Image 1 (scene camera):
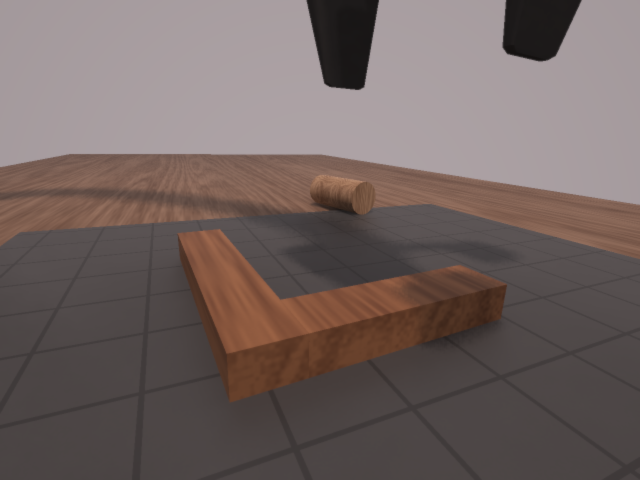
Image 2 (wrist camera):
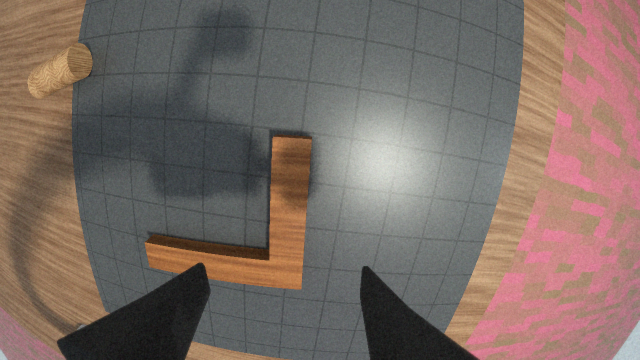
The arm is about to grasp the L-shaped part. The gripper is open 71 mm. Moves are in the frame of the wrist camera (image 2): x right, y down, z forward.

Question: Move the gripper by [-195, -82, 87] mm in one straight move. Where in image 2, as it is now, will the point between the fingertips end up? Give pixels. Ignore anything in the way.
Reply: [99, 142]

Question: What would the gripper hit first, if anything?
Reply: The table

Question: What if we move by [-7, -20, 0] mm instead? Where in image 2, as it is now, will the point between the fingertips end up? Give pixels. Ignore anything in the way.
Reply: [264, 239]

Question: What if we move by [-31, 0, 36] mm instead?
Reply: [237, 258]

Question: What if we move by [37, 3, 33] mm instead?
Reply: [354, 266]

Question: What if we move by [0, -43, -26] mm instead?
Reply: [268, 187]

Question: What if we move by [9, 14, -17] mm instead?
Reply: [299, 328]

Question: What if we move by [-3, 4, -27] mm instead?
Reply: [262, 317]

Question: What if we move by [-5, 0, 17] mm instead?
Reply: [276, 270]

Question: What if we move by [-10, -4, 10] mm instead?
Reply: [264, 265]
